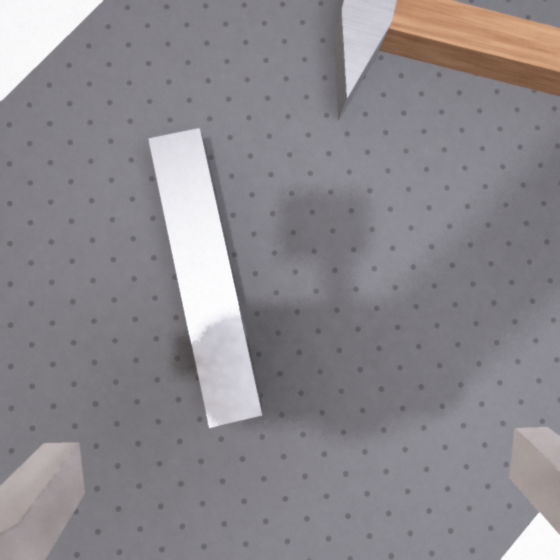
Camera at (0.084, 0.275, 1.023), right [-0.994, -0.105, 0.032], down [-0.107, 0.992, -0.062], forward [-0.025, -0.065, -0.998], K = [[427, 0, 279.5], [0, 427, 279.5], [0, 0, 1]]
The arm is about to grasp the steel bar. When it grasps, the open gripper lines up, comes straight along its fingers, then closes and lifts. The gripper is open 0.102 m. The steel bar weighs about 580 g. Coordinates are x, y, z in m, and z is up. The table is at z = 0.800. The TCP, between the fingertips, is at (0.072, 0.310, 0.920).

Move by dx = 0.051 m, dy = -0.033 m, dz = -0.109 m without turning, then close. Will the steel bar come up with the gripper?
Yes.

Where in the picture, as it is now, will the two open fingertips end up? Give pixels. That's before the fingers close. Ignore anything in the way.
(81, 304) and (289, 299)

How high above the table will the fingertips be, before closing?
0.011 m
